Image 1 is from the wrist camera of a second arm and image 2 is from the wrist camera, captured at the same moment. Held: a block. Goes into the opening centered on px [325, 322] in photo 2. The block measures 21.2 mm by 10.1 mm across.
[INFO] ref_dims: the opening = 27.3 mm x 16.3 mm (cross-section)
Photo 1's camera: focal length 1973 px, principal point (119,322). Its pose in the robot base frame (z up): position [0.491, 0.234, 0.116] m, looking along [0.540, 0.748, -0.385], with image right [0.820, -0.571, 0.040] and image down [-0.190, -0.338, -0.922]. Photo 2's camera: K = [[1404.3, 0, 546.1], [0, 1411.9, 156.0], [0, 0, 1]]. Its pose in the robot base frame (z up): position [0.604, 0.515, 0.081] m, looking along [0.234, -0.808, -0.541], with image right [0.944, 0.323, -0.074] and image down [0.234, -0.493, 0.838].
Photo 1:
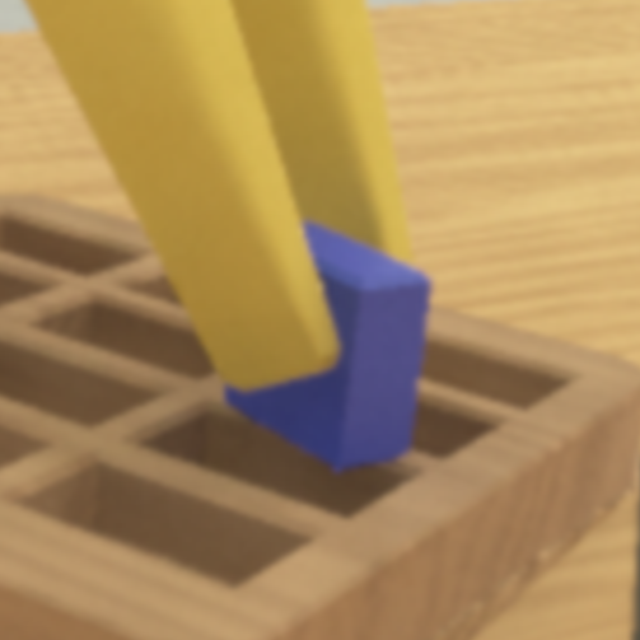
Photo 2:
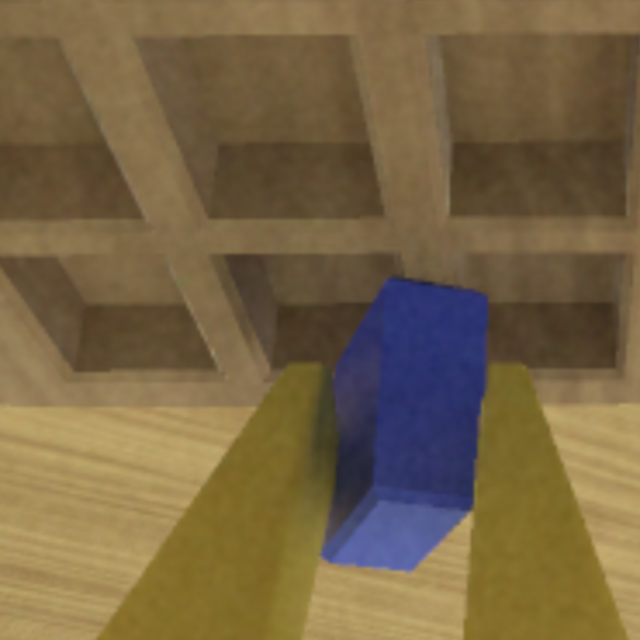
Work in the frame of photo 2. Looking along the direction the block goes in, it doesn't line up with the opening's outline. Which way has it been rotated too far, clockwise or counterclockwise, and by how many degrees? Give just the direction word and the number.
clockwise 21

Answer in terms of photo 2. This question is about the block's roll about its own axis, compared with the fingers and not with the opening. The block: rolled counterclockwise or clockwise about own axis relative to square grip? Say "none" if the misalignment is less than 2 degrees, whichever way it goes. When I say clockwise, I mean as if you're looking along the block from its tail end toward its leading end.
clockwise
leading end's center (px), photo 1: (312,433)
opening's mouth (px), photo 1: (272,454)
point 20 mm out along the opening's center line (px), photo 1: (293,283)
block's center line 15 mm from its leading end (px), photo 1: (328,309)
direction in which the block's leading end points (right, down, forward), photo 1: [-0.08, 0.94, 0.33]
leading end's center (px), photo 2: (408,324)
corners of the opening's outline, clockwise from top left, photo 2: (219,258), (391,257), (416,377), (270,378)
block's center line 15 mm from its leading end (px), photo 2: (400,465)
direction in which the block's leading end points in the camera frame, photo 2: [0.00, -0.84, 0.54]
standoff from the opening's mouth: 0.1 mm
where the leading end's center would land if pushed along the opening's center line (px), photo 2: (408,323)
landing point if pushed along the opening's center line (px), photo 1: (312,435)

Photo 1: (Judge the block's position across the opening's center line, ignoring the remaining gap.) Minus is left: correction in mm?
-4.1 mm

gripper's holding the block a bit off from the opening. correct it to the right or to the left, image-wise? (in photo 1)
to the left
